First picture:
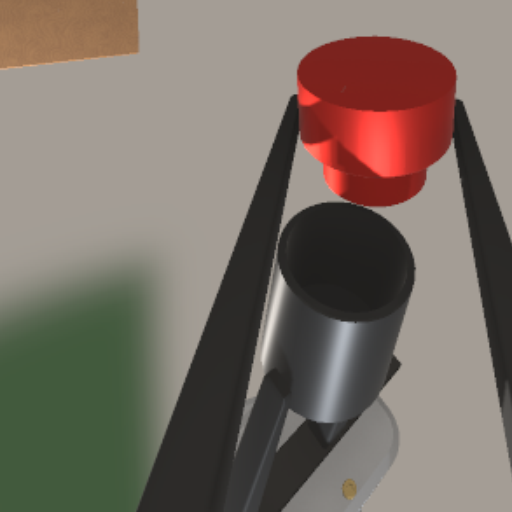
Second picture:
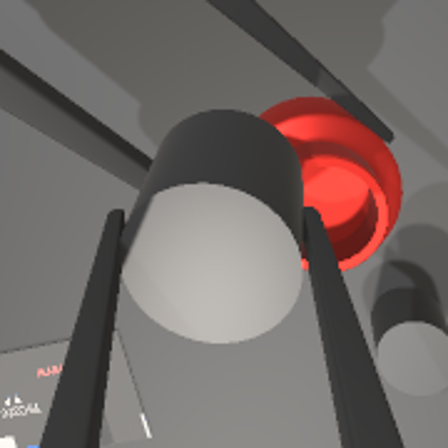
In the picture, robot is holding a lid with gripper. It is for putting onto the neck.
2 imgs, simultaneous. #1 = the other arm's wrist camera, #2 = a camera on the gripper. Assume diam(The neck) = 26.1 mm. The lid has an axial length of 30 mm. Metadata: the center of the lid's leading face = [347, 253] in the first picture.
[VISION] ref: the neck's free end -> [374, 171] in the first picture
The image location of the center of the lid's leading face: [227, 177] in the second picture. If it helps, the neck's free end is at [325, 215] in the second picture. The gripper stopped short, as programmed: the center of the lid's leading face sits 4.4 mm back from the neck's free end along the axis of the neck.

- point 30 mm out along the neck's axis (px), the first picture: [373, 263]
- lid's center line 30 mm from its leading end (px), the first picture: [325, 347]
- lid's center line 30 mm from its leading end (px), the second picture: [208, 264]
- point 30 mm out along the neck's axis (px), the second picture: [349, 285]
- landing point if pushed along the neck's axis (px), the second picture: [227, 170]
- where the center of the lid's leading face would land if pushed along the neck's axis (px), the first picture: [347, 237]

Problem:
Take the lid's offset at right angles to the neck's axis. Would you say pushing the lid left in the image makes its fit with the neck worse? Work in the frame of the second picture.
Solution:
Yes

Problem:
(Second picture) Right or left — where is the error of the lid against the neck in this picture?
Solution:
Left

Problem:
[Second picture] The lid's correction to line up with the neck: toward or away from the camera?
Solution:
Away

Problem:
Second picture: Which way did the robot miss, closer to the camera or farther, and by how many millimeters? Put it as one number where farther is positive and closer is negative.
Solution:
-13 mm

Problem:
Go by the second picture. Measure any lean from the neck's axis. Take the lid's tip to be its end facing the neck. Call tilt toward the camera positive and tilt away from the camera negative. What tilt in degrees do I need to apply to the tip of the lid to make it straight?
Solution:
-8°

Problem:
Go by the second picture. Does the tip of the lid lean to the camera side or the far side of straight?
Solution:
It leans to the camera side, by 8°.

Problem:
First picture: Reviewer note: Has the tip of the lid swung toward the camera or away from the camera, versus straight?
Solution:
The tip has swung 2° toward the camera.

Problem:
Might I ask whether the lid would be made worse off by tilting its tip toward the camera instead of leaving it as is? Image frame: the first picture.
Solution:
Yes
